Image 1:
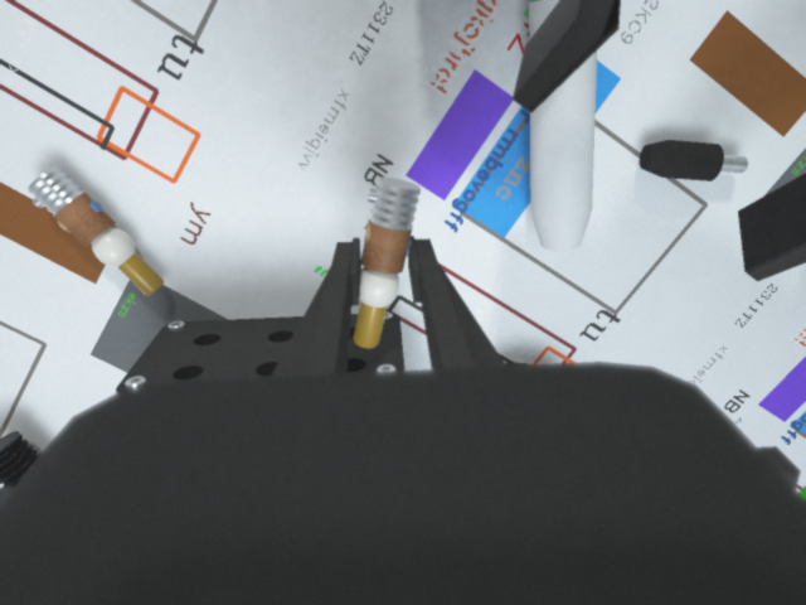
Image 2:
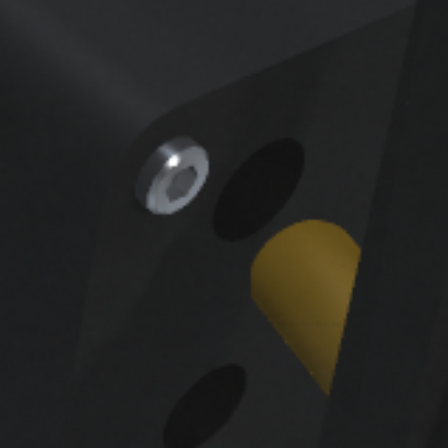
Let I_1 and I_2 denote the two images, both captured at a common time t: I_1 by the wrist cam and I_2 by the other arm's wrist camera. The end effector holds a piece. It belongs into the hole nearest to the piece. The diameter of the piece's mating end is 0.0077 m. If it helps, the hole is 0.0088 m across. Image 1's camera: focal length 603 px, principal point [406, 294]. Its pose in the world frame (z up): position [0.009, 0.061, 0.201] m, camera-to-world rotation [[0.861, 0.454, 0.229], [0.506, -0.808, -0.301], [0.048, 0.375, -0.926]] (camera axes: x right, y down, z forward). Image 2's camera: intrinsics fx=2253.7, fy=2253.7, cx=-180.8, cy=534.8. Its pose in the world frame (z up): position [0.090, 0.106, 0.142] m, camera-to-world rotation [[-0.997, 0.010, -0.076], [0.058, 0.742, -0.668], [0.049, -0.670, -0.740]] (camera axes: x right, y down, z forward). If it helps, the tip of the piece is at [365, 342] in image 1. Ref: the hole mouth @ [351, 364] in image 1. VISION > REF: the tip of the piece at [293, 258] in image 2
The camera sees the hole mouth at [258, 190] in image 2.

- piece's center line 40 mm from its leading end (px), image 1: [393, 212]
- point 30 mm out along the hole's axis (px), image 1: [345, 271]
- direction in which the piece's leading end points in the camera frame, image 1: [-0.21, 0.91, 0.37]
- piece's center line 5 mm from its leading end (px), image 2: [330, 304]
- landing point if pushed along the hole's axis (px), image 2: [215, 195]
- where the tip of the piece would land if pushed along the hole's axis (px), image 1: [367, 366]
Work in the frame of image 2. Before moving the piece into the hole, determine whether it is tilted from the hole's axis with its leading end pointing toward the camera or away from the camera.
away
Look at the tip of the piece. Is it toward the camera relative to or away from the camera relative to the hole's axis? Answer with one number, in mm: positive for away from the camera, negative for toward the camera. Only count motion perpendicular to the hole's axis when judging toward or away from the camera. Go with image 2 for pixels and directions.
-4
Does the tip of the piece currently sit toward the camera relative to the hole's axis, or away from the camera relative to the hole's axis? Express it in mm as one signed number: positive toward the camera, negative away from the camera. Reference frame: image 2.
+4
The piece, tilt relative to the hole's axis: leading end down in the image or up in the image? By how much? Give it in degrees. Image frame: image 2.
up, 9 degrees
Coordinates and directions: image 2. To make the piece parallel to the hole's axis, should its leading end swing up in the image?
no
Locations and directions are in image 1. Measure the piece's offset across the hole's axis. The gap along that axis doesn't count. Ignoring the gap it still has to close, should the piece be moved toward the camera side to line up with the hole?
No
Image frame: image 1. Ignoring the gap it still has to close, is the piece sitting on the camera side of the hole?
Yes
